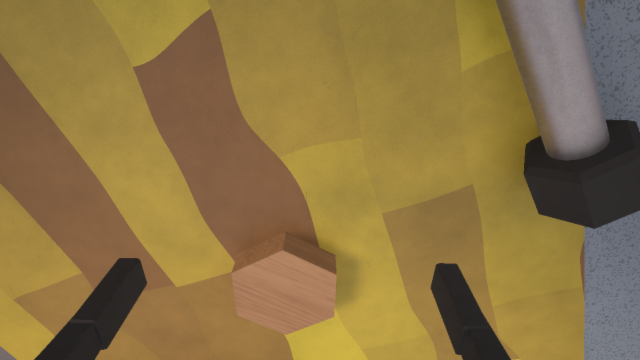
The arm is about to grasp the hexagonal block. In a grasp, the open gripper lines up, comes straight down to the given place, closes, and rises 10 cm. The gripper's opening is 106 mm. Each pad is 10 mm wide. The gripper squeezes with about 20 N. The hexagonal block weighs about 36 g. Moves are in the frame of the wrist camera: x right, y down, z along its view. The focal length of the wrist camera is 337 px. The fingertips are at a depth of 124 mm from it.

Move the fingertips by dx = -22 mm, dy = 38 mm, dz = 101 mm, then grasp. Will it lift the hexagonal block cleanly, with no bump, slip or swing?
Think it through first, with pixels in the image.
Open fingertips: (189, 287) and (348, 290)
Their height above the table: 5 mm
Way in: clear.
The fingers overlap it by 13 mm from their tips.
Width at the pads: 62 mm
Once gripped, the pads press on it head-on.
Weight: about 36 g
Center of mass: (286, 285), 8 mm horizontally from the middle of where it's gripped
The pads can hold that.
Answer: Yes

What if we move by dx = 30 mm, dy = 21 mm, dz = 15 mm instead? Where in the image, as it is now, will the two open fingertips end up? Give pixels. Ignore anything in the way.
(235, 311) and (491, 315)

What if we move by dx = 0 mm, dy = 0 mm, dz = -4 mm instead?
(138, 274) and (436, 278)

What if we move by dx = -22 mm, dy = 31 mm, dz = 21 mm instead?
(120, 329) and (366, 332)

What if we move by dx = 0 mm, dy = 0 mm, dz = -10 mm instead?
(129, 279) and (442, 284)
